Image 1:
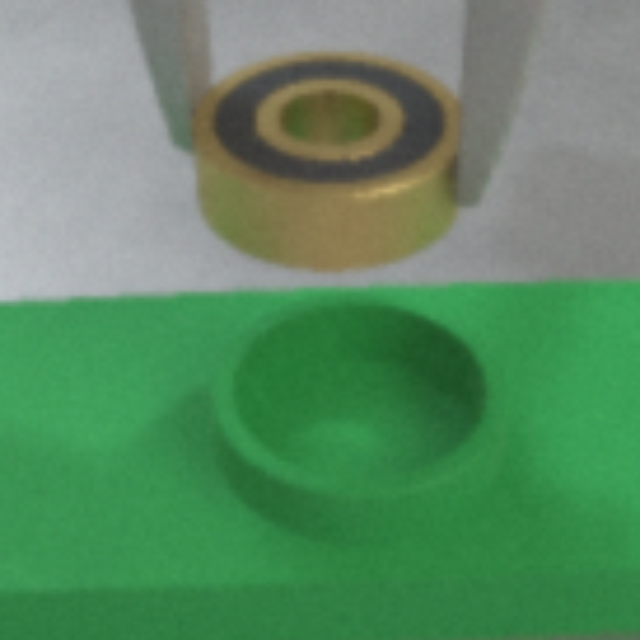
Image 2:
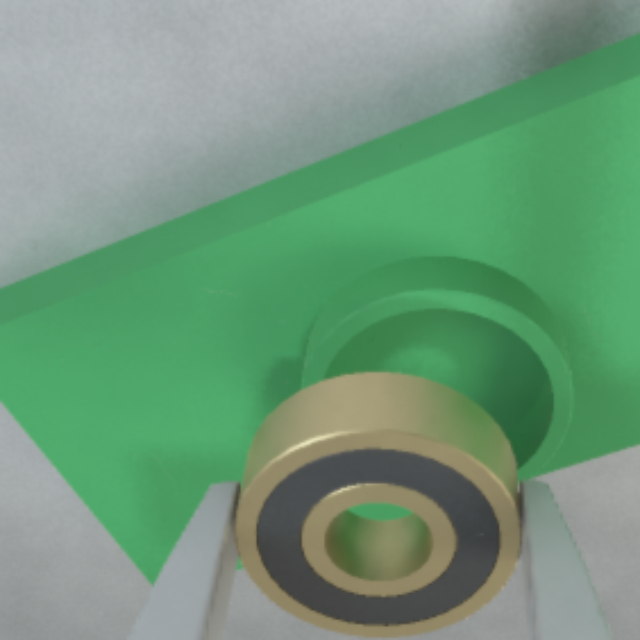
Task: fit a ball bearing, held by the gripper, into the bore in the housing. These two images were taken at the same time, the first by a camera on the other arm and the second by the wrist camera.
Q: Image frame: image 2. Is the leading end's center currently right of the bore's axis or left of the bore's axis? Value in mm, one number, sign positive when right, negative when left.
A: -8.1

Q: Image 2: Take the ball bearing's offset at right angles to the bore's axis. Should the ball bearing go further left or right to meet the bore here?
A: right

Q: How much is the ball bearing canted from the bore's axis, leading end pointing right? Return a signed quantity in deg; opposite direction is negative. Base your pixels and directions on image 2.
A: 0

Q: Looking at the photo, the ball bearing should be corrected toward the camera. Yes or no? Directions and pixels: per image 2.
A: No
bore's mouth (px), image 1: (360, 385)
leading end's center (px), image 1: (330, 189)
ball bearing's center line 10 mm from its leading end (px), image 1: (329, 131)
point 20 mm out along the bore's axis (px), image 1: (362, 281)
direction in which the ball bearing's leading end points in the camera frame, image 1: [0.05, 0.70, 0.71]
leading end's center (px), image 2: (382, 482)
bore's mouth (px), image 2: (436, 408)
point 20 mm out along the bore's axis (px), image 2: (436, 487)
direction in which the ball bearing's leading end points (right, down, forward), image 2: [-0.01, -0.63, 0.77]
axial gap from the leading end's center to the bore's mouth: 28.5 mm
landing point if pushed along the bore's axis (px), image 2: (388, 367)
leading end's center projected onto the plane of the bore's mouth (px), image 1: (330, 339)
